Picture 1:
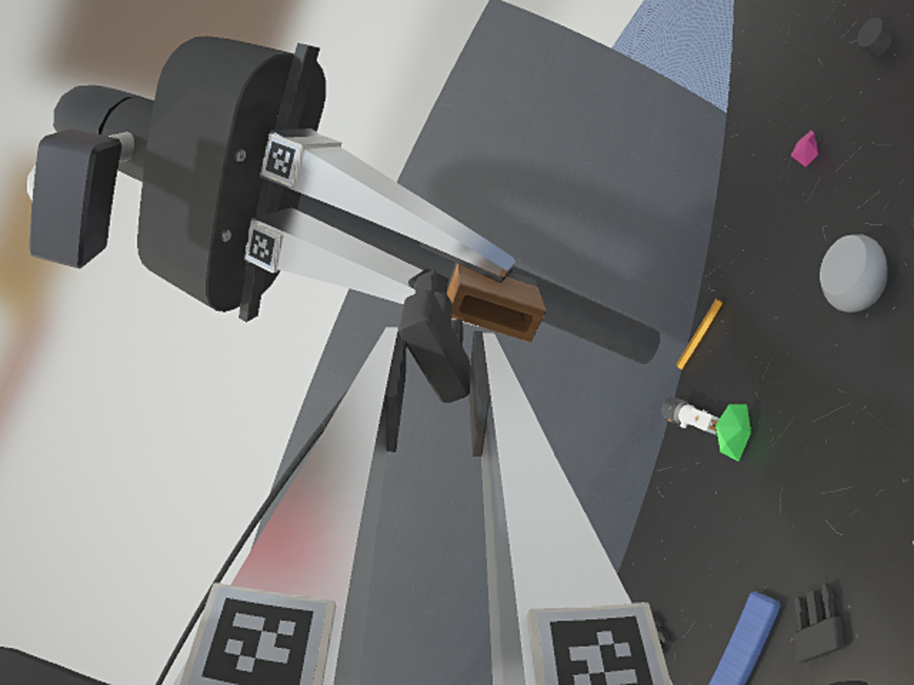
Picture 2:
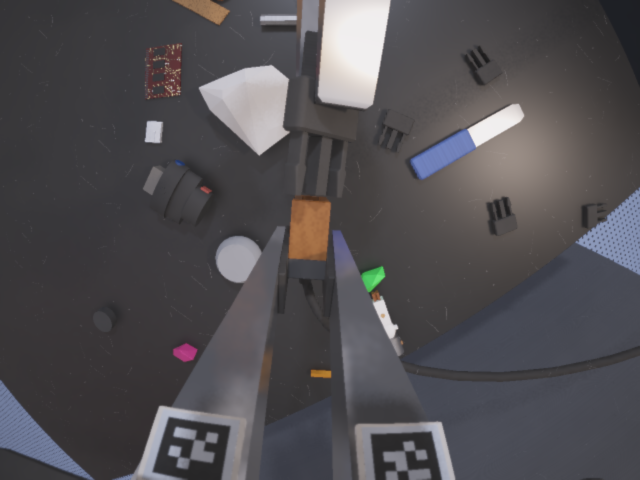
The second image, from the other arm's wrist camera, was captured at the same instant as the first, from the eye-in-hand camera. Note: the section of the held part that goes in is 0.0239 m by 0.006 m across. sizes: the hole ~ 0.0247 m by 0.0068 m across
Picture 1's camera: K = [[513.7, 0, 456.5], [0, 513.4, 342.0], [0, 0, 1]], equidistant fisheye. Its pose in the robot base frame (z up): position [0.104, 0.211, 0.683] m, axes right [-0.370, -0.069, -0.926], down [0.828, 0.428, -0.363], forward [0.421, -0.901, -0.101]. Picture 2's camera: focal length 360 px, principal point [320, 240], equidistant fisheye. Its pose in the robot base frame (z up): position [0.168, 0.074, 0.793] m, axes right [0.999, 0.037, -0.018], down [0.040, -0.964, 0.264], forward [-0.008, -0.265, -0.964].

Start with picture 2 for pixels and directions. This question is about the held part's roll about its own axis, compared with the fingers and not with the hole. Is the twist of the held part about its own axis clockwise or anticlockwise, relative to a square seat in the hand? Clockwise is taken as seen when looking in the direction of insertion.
Anticlockwise

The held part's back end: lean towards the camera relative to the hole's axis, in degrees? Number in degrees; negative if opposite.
0

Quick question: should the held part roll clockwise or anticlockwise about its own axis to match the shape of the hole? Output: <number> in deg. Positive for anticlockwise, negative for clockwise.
46

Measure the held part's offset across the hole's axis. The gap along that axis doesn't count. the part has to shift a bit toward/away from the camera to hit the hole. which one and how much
away, 19.1 mm

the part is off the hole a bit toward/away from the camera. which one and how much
toward, 19.1 mm

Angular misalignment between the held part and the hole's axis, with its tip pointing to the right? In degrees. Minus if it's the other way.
-2

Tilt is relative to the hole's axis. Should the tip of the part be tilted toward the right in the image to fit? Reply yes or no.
yes
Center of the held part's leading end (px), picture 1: [440, 300]
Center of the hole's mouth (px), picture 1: [496, 314]
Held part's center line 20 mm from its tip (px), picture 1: [437, 332]
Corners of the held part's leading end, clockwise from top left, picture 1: [417, 277], [434, 269], [463, 323], [446, 330]
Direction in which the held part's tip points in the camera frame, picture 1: [0.02, -0.52, 0.85]
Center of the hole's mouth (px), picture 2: [311, 197]
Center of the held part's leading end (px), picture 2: [313, 195]
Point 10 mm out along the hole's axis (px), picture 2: [313, 171]
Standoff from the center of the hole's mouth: 2.1 mm
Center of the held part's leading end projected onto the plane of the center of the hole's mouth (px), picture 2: [313, 201]
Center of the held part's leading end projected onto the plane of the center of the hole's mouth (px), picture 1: [441, 298]
